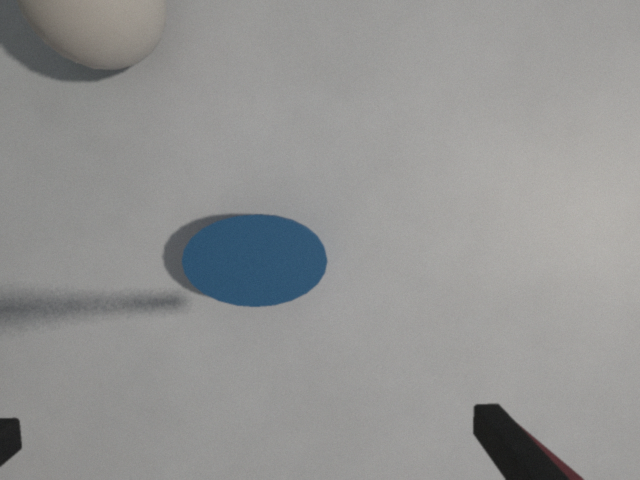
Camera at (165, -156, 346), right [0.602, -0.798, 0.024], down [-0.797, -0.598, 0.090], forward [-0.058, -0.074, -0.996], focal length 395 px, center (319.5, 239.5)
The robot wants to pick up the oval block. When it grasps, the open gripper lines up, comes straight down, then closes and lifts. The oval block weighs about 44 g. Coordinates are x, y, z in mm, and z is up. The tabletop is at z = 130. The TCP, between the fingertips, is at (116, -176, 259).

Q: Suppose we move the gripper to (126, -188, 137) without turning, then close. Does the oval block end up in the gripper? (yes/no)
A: no

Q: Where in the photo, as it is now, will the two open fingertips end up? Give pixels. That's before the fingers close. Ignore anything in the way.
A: (218, 300) and (410, 295)
